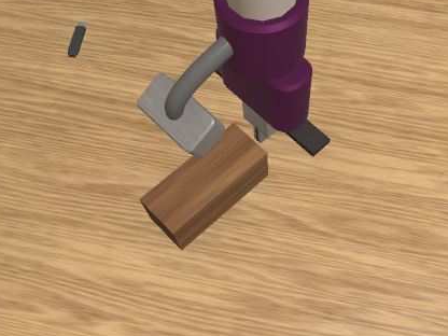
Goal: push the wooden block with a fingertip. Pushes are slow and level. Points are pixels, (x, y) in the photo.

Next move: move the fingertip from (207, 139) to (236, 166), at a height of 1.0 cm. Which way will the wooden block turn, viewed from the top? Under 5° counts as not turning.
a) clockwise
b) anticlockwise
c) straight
a
